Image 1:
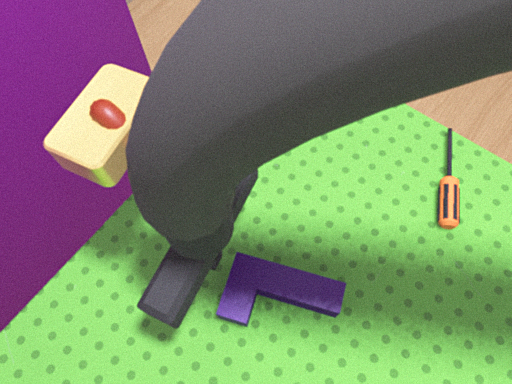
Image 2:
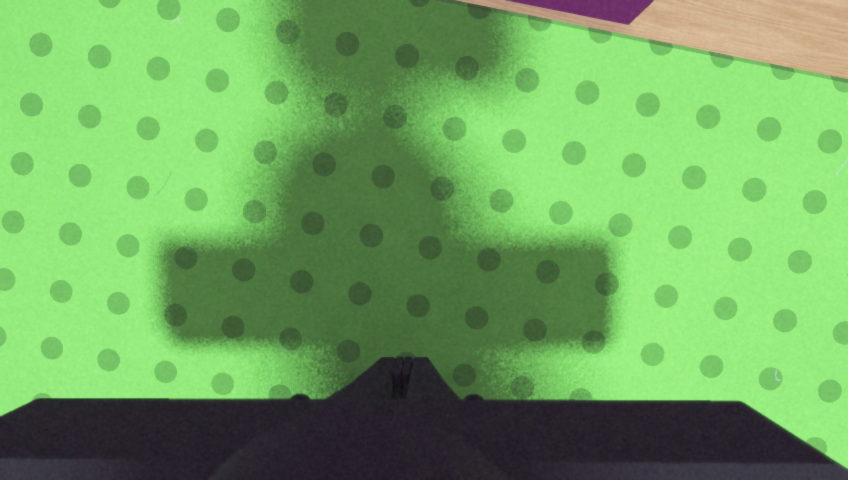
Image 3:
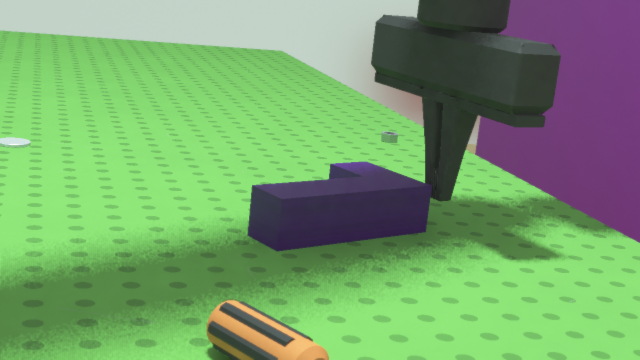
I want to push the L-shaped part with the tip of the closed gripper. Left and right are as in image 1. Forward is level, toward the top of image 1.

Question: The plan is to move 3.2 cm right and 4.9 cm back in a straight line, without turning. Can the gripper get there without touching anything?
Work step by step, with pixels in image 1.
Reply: Path of the gripper's tip: [214, 261] to [250, 317]
Height above the table: 1.5 cm to 1.5 cm
After 1.6 cm, a finger hits the L-shaped part at [231, 267].
Answer: No.
